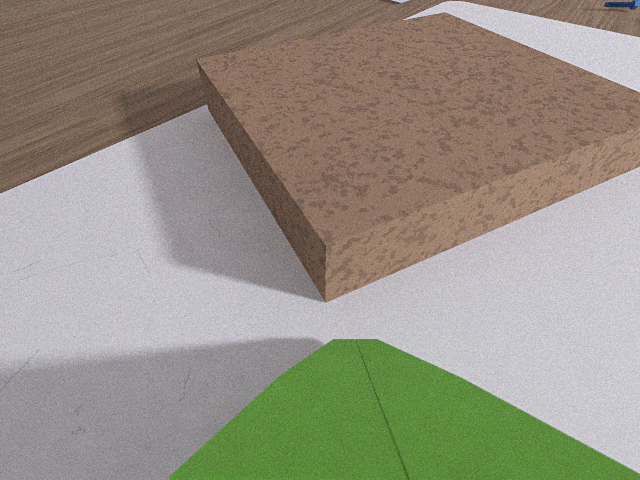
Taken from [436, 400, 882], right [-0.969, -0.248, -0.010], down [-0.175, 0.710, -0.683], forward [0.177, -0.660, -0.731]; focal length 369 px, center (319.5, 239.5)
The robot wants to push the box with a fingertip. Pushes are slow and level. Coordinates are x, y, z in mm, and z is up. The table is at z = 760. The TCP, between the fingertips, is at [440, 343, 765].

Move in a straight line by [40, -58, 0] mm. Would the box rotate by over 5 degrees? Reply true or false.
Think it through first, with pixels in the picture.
The push goes from [354, 354] to [292, 218].
In the picture, it goes mostly up.
The center of mass is at [405, 109]. Projected to the push's height, it's at [402, 127].
The push's line passes left of the center of mass.
Pushing up, left of the center of mass, turns it clockwise.
Answer: true
